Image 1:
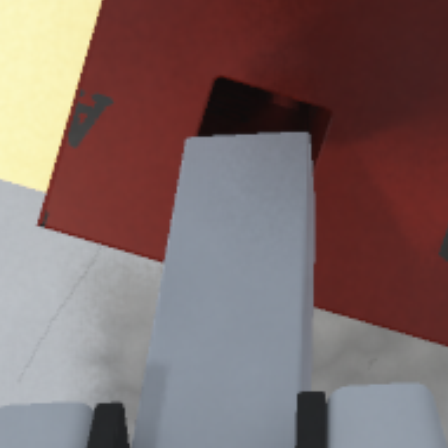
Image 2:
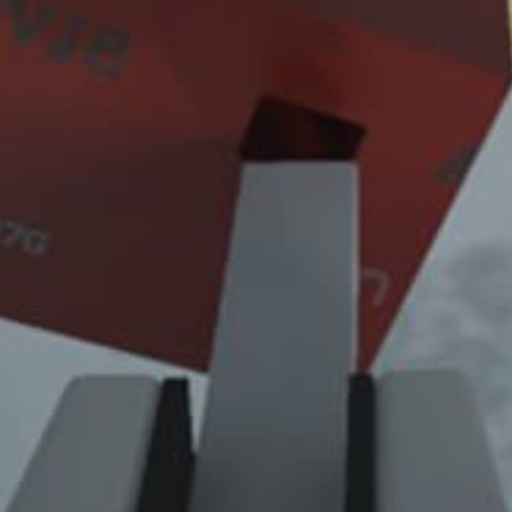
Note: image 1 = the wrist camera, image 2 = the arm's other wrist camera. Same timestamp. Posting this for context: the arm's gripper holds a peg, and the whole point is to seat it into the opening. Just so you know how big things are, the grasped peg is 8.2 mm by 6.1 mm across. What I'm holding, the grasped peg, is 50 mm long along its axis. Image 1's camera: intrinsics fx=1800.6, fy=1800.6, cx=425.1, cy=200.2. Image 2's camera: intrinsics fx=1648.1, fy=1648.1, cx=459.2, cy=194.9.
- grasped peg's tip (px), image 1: [251, 173]
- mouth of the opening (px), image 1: [261, 136]
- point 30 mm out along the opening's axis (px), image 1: [245, 276]
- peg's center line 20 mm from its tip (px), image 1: [236, 327]
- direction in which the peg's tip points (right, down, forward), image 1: [-0.04, -0.45, 0.89]
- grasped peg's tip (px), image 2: [301, 198]
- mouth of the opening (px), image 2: [301, 144]
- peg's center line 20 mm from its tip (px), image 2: [288, 342]
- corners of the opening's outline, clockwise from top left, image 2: [261, 94], [368, 128], [339, 191], [235, 159]
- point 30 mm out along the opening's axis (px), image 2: [275, 416]
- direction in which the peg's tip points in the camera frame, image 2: [-0.04, -0.45, 0.89]
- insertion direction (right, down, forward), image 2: [-0.02, -0.59, 0.80]
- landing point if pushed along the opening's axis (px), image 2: [307, 138]
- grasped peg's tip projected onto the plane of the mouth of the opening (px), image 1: [255, 143]

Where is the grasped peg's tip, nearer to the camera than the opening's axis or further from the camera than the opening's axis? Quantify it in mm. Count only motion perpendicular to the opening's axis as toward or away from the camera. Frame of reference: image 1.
0.6 mm further

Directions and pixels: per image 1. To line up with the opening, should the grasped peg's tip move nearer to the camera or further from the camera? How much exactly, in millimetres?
0.6 mm nearer

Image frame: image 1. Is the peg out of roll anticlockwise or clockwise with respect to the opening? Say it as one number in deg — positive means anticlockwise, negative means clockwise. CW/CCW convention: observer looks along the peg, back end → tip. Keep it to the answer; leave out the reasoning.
21.3

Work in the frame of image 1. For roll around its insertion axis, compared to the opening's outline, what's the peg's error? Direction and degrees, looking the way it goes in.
Counterclockwise 21.3°

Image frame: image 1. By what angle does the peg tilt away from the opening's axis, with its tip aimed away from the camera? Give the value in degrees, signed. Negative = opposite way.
-9.8

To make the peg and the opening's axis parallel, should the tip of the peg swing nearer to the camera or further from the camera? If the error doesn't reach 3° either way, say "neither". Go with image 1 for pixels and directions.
further

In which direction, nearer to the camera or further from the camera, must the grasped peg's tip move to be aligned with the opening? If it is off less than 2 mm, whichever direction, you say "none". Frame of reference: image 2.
none
